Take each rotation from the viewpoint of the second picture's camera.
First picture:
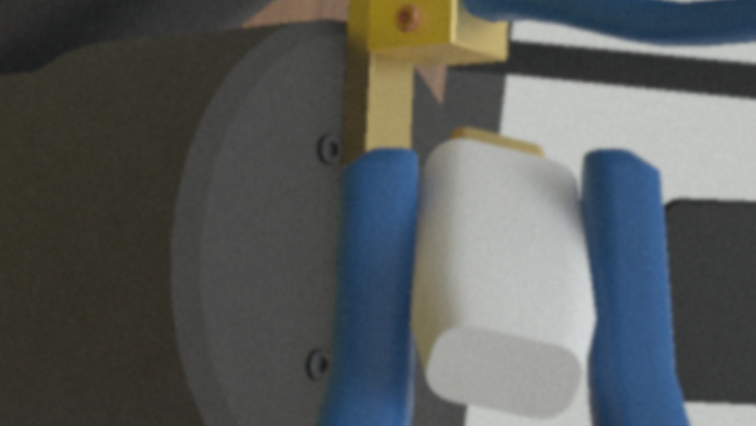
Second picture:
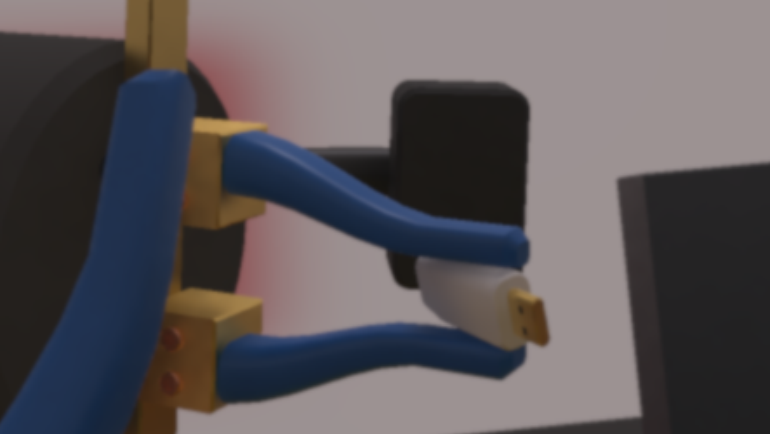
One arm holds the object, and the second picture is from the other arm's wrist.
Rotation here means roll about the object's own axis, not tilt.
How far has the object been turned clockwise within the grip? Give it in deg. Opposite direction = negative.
-15
